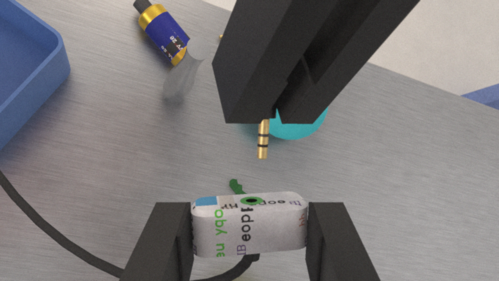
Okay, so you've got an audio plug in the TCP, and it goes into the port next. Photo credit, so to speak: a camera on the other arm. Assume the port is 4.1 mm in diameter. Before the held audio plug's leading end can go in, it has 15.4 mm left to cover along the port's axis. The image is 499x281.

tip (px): (261, 158)

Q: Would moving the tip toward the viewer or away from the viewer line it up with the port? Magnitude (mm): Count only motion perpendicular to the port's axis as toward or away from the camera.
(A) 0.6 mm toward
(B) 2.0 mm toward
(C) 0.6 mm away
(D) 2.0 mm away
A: D

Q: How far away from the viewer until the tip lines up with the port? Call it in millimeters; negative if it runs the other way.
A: 2.0
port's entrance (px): (251, 200)
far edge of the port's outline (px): (251, 198)
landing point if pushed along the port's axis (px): (262, 202)

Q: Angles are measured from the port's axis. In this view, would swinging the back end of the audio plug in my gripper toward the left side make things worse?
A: No
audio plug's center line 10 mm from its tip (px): (263, 129)
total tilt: 4.9°
